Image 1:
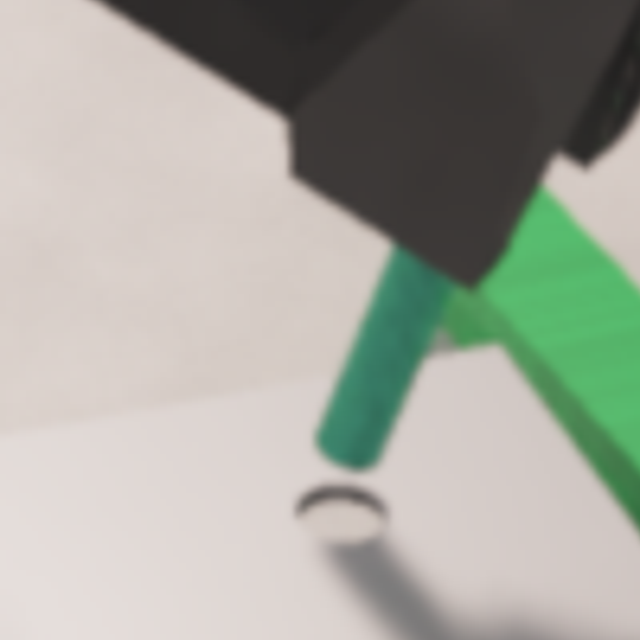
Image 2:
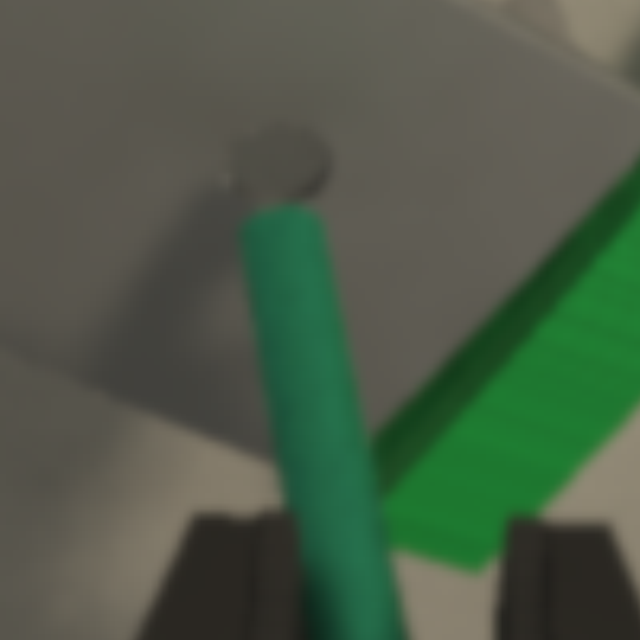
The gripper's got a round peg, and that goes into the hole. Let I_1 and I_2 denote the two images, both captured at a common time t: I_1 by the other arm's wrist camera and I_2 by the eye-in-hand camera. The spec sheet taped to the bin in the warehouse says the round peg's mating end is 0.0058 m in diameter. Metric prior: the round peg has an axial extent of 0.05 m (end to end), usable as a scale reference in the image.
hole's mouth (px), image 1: [342, 511]
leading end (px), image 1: [347, 447]
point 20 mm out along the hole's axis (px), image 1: [357, 299]
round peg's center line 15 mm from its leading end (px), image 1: [409, 301]
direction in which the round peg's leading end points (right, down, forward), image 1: [-0.23, 0.71, 0.67]
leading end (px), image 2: [281, 231]
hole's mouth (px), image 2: [277, 170]
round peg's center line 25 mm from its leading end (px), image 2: [345, 572]
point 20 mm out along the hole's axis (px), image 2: [299, 373]
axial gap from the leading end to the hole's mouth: 6.4 mm
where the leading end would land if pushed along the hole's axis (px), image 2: [275, 171]
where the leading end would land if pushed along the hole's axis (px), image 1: [342, 513]
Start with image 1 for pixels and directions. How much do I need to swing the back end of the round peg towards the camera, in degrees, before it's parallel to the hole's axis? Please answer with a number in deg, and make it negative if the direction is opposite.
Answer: -4
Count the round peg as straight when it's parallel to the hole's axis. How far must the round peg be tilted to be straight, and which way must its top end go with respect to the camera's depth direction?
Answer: 4 degrees, top end away from the camera
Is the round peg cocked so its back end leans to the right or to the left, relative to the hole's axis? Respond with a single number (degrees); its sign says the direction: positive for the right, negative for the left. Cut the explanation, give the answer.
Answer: 15
